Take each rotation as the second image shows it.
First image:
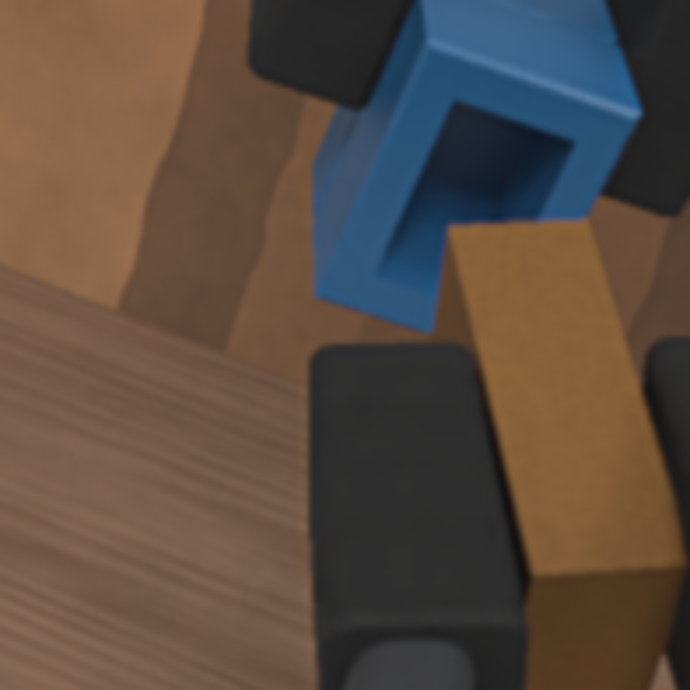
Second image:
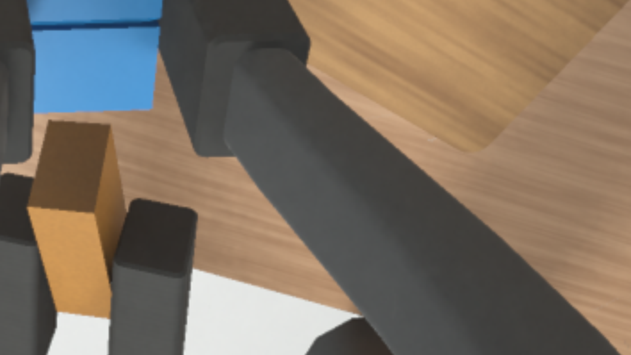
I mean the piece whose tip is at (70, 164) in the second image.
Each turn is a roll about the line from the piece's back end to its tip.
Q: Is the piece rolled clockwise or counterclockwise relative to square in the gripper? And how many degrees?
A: 3.1° counterclockwise
